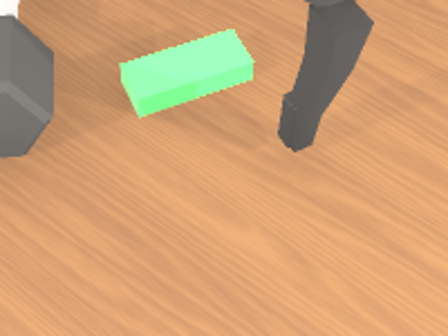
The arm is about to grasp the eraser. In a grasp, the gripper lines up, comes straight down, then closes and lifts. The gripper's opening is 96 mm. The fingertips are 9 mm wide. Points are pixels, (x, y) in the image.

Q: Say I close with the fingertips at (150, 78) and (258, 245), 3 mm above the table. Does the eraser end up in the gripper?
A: No
